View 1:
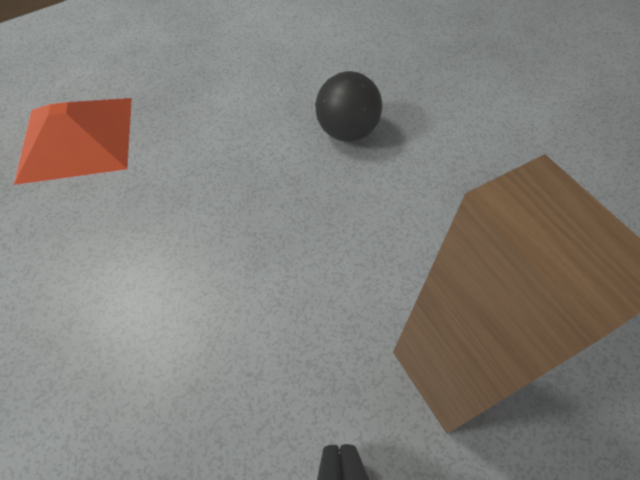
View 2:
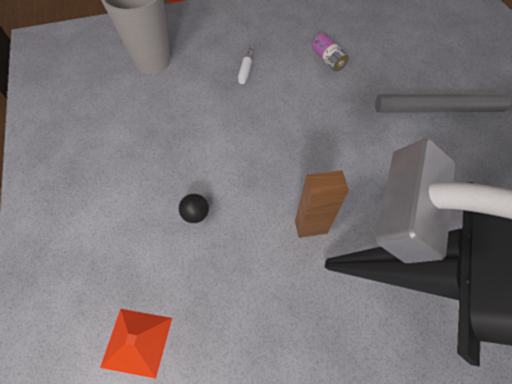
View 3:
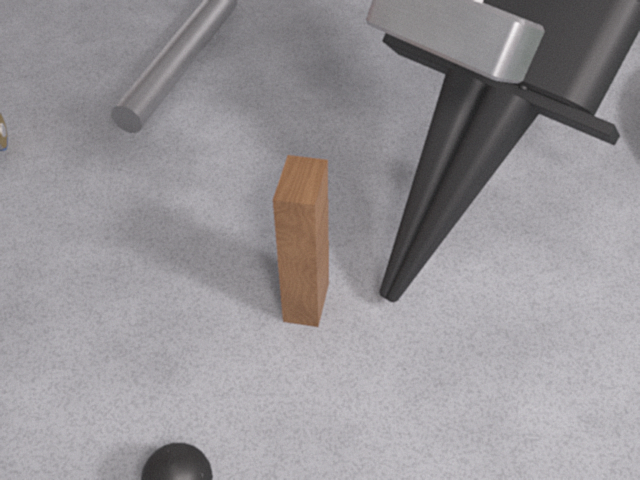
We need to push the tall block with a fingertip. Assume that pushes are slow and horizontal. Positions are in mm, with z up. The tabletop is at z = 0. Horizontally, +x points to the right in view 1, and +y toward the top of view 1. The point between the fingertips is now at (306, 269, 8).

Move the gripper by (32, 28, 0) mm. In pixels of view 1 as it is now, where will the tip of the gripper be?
(434, 359)

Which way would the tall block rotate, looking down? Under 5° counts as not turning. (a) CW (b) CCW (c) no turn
a
